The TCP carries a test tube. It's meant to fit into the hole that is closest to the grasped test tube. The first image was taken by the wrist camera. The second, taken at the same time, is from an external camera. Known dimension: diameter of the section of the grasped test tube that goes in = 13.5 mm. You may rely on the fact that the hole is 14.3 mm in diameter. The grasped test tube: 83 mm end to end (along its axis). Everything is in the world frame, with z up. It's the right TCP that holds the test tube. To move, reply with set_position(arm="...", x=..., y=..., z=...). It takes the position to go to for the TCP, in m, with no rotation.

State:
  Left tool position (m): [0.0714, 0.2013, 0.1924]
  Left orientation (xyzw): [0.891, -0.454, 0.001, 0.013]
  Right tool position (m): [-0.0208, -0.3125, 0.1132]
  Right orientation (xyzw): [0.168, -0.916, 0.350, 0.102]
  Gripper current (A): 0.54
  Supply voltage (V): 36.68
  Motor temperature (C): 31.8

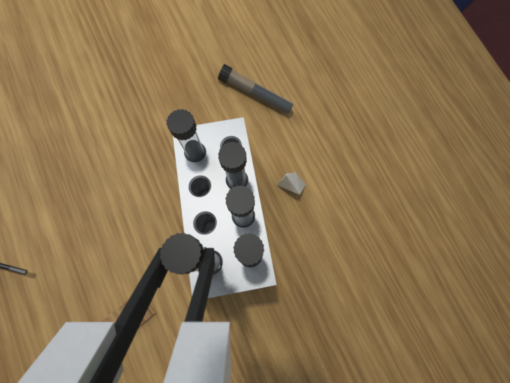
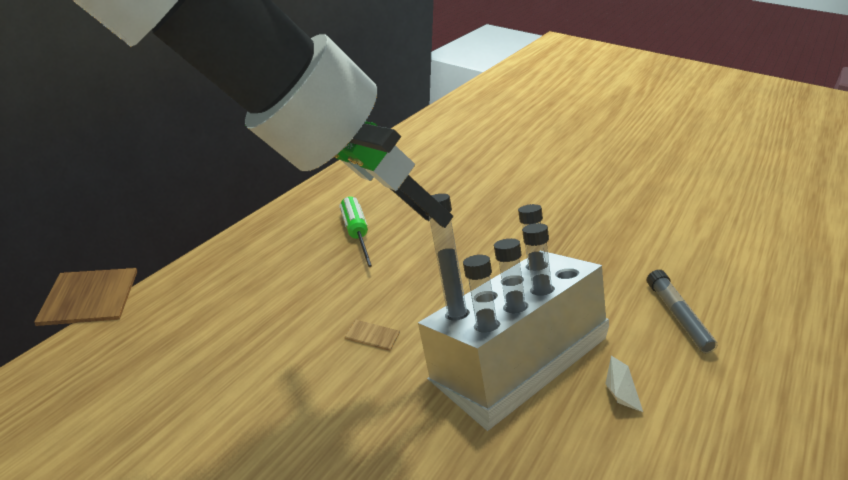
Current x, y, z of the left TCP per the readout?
[0.0714, 0.2013, 0.1924]

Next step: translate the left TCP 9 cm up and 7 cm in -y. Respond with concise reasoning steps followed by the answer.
Now at [0.0714, 0.2013, 0.1924]
Move by [0.0000, -0.0700, 0.0900]
x: 0.0714 + 0.0000 = 0.0714
y: 0.2013 - 0.0700 = 0.1313
z: 0.1924 + 0.0900 = 0.2824
So: set_position(arm="left", x=0.0714, y=0.1313, z=0.2824)
